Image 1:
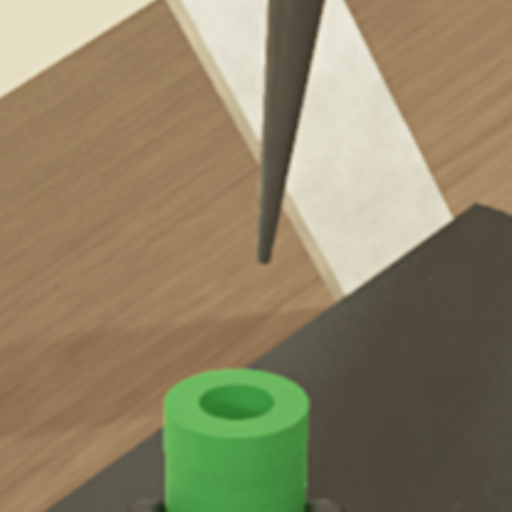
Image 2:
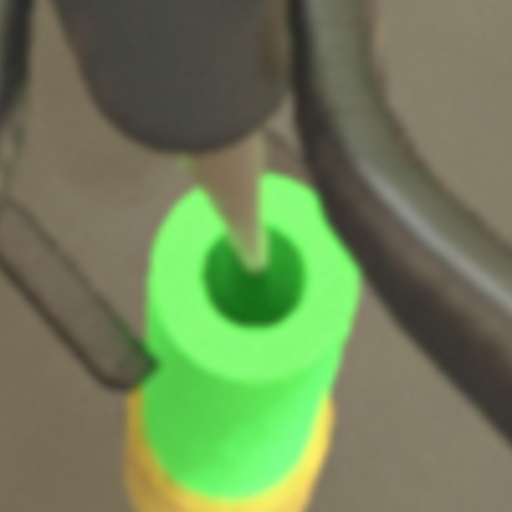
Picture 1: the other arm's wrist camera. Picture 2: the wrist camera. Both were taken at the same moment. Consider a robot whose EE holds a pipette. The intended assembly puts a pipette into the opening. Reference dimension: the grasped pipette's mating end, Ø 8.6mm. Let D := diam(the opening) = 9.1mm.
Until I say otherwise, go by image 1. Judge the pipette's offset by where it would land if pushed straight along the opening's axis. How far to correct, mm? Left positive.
3.0 mm
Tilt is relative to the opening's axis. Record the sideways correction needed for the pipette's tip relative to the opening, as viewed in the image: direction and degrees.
Right, 5.9°
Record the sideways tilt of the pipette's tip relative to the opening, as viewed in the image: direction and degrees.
Left, 5.9°
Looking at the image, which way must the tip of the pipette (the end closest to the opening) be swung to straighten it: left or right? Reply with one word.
right
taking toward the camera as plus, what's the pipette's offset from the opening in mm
-1.9 mm
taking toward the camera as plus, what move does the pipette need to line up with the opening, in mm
+1.9 mm
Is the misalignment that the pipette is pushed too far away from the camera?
Yes
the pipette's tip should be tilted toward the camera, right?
yes
